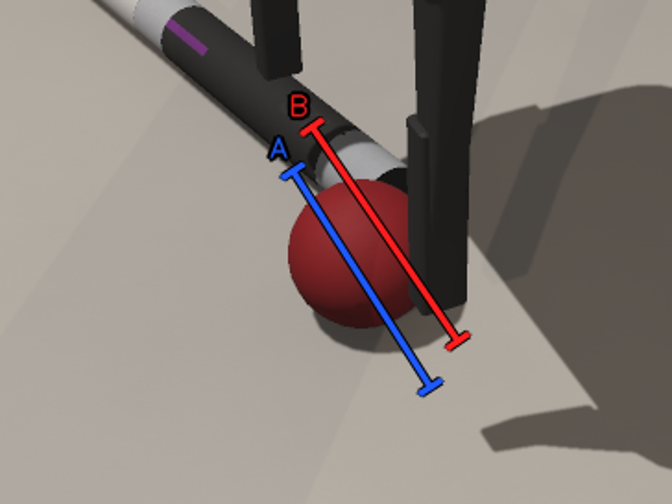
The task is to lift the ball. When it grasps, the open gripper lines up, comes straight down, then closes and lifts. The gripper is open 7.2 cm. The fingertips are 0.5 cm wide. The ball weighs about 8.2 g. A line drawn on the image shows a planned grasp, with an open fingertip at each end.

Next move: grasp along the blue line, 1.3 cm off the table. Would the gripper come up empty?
No.
